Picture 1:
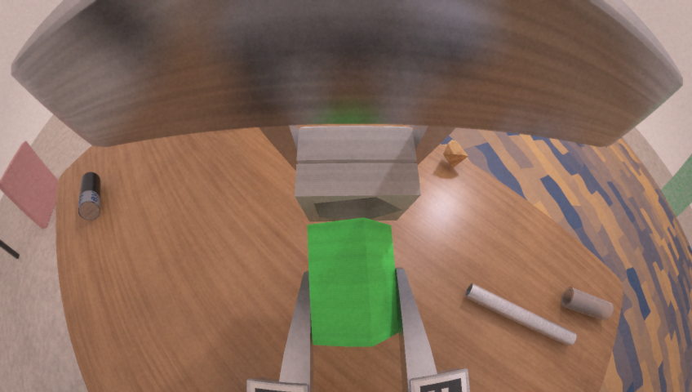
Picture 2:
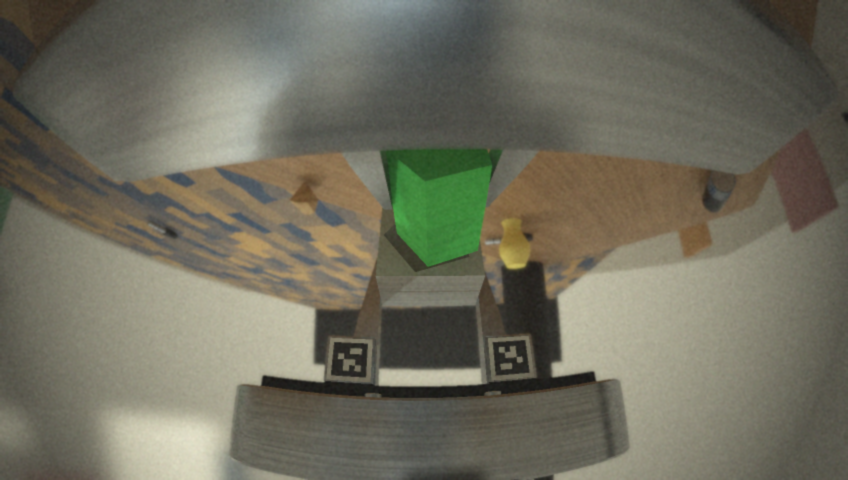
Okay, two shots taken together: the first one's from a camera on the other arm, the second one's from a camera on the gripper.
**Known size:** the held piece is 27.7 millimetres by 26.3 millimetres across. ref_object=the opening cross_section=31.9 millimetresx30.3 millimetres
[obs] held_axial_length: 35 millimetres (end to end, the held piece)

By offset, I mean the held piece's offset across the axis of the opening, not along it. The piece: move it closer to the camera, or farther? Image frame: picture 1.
Farther
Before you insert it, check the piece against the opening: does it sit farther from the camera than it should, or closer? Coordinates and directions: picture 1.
Closer
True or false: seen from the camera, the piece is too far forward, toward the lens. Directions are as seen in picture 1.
True
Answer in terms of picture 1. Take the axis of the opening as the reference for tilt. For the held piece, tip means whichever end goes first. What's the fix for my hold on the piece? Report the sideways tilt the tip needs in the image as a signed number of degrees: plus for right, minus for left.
2°
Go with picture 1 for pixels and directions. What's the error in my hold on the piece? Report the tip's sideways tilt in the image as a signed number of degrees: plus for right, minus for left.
-2°
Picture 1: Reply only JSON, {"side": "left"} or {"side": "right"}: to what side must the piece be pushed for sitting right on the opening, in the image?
{"side": "right"}
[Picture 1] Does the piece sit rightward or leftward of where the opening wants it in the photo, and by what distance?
Leftward, 3.0 mm
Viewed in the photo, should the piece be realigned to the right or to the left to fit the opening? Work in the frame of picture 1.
Right
